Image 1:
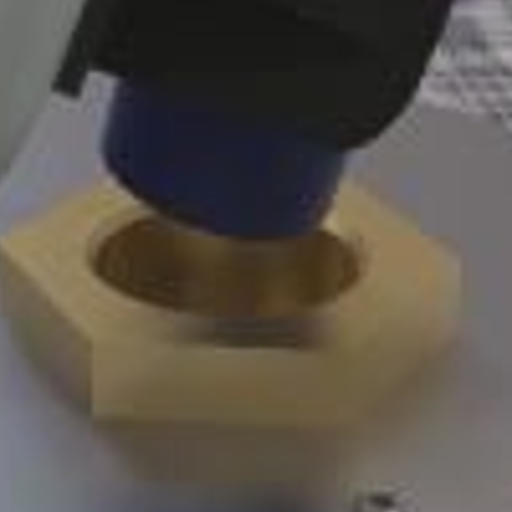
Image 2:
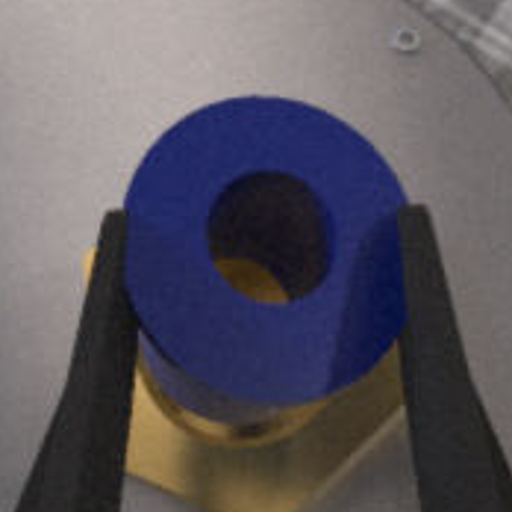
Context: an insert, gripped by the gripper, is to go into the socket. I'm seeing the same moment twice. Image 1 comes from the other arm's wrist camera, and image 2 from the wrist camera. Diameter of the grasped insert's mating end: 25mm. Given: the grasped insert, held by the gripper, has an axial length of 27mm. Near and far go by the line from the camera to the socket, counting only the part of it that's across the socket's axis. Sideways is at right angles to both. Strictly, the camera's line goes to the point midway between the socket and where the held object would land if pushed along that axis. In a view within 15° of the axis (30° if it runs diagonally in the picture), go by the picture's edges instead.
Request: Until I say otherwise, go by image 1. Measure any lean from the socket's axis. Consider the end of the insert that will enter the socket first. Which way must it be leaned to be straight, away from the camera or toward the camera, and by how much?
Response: Toward the camera, 7°
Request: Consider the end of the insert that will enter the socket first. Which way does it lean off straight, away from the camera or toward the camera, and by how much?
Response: Away from the camera, 7°
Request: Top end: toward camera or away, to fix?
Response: away
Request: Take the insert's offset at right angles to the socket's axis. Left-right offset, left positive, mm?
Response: 1.3 mm
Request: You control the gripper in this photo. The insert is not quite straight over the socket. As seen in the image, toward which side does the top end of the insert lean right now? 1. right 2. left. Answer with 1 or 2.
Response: 1
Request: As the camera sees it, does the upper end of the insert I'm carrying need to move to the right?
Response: No
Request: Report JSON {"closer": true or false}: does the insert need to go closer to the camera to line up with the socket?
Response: {"closer": false}
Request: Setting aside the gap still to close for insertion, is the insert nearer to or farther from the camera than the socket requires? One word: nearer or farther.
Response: nearer
